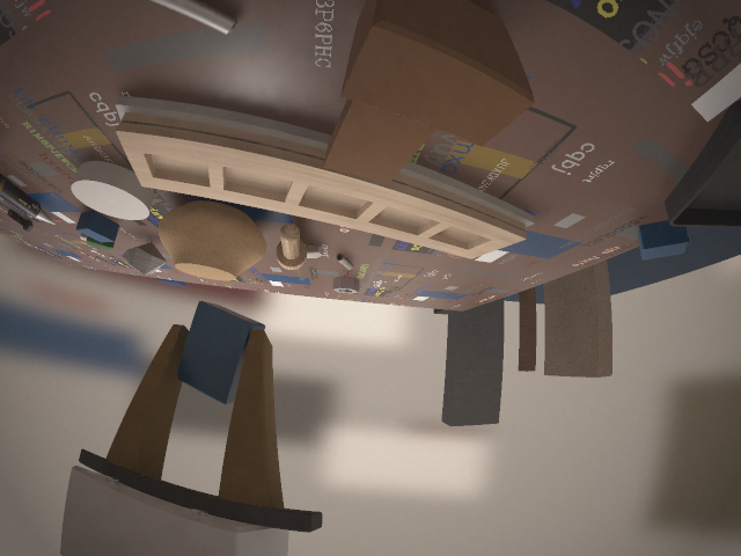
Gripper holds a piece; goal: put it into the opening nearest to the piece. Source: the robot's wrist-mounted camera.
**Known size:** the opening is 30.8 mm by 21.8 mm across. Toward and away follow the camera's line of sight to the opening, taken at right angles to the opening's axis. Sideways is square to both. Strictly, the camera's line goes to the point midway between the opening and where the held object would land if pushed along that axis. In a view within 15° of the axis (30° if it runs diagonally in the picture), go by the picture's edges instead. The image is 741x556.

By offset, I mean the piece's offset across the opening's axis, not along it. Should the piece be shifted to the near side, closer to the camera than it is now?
Yes
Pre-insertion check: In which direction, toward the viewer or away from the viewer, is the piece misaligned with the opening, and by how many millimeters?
Away from the viewer, 5.0 mm
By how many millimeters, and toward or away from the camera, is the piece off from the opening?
5.0 mm away from the camera.
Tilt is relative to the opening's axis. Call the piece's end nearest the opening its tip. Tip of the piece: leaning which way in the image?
Right
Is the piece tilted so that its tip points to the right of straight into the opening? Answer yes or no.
yes
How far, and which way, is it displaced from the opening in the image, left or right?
1.1 mm right
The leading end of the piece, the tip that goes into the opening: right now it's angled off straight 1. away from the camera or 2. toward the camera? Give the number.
2
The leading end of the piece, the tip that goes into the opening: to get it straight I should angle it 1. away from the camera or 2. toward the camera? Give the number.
1
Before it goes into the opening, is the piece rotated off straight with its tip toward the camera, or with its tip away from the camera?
It's rotated with its tip toward the camera.
